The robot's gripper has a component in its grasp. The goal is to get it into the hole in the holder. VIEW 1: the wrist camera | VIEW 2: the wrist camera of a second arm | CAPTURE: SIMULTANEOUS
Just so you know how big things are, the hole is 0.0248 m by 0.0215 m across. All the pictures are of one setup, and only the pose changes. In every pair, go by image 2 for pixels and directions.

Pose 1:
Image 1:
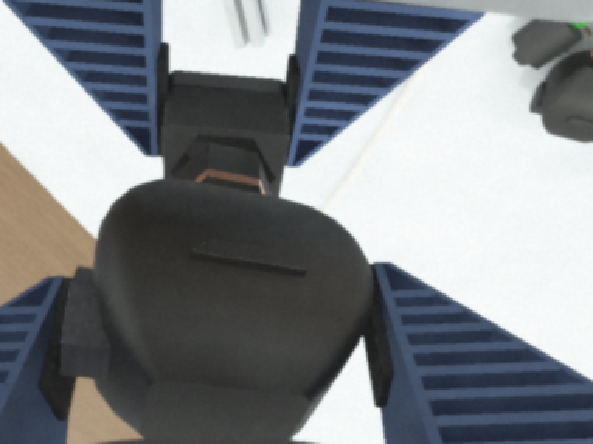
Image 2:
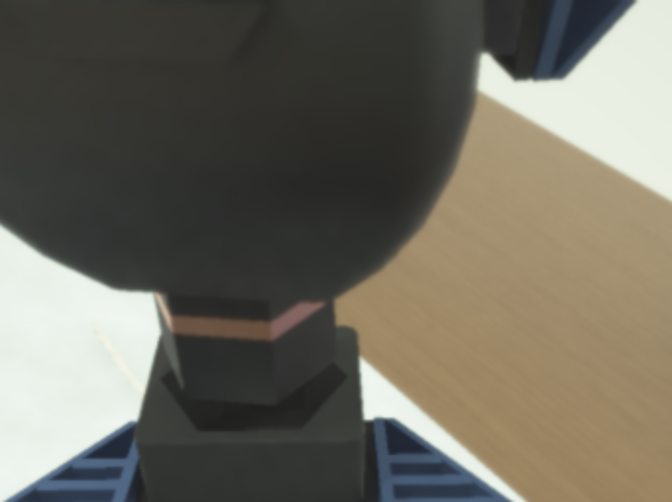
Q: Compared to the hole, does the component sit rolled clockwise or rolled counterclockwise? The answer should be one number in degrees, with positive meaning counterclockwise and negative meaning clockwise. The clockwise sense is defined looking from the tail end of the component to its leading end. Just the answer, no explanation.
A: -9
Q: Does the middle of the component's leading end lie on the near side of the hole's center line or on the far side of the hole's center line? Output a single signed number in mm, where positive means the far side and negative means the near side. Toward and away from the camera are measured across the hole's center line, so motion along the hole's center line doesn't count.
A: -2.9
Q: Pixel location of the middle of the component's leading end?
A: (248, 356)

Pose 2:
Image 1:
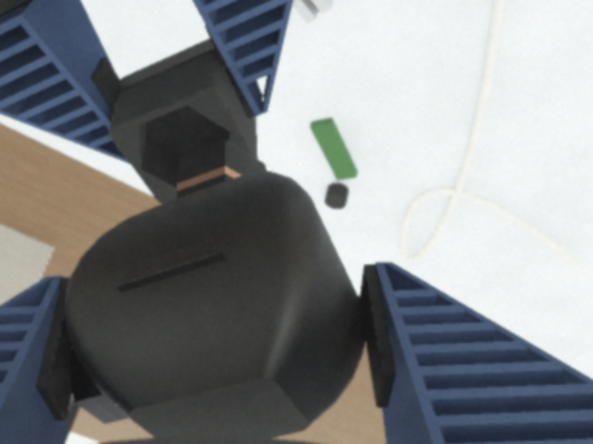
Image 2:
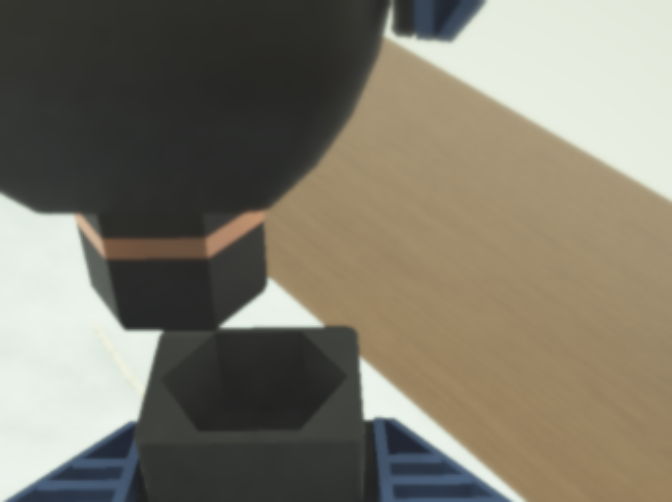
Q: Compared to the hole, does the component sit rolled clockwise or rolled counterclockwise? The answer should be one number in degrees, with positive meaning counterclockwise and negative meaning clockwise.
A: 0
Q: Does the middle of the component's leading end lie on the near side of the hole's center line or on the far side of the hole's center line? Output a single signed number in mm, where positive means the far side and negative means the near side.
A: +3.9
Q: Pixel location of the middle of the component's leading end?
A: (180, 293)
